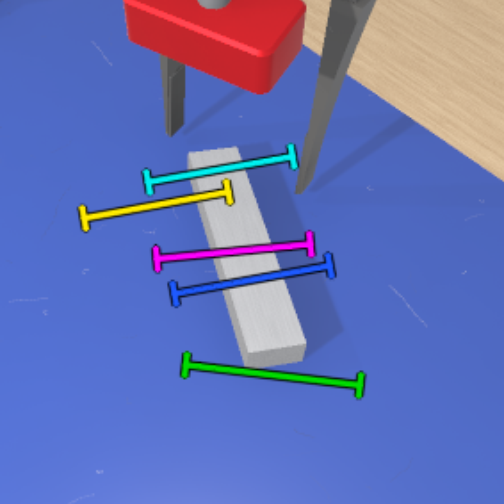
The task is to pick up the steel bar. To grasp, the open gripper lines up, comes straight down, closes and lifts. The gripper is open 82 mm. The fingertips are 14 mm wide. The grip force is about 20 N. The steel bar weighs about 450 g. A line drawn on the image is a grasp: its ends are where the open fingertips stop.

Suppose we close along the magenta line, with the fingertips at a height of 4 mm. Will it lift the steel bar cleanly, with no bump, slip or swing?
Yes
